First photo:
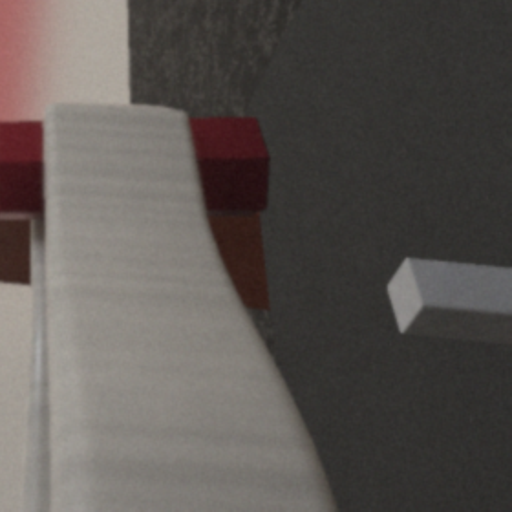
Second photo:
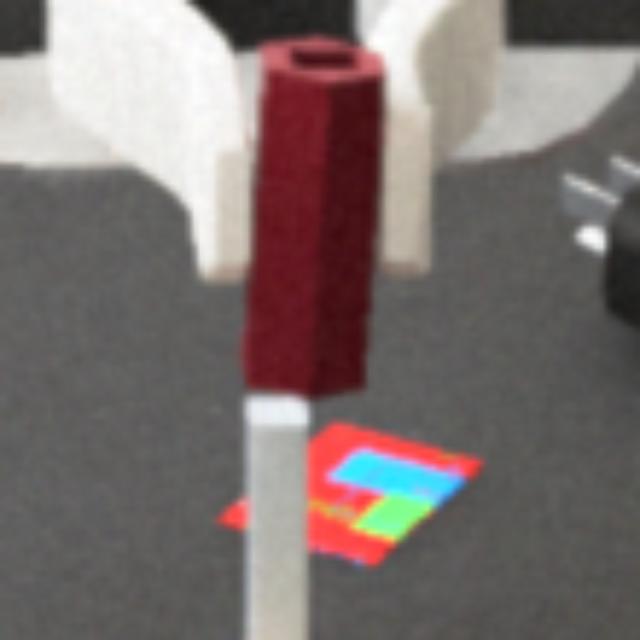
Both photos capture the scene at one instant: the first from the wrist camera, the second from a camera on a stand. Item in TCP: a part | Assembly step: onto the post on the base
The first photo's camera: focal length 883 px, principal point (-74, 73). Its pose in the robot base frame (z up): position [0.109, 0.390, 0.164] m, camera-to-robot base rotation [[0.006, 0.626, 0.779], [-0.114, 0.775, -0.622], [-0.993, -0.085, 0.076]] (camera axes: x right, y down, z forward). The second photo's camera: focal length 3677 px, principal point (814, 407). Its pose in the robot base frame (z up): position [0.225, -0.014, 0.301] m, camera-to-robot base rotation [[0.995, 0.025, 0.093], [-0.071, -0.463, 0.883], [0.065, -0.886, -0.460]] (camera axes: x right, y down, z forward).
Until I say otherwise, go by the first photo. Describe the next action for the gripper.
Swing the part's tail end 6 degrees up in the image, pivoting on its leading end. Shift the part 14 mm down in the image and 13 mm closer to the camera. Then push it straight on.
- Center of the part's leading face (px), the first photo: (254, 167)
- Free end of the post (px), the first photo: (404, 295)
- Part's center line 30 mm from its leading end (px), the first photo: (25, 170)
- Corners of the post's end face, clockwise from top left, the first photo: (407, 256), (423, 305), (401, 334), (386, 286)
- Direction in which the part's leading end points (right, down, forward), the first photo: [1.00, -0.02, -0.06]
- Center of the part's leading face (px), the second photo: (302, 376)
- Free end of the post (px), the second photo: (277, 410)
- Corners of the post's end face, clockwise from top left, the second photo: (245, 398), (304, 396), (309, 423), (249, 425)
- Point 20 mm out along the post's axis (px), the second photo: (276, 243)
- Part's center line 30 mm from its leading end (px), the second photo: (321, 96)
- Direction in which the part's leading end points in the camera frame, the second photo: [-0.11, 0.92, 0.37]
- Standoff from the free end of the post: 14 mm
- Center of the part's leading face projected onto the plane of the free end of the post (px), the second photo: (302, 493)
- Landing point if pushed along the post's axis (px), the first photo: (361, 176)

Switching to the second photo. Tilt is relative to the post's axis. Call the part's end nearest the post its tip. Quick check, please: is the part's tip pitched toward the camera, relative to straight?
Yes

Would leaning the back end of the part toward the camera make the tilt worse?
No

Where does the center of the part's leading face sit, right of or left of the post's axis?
Right
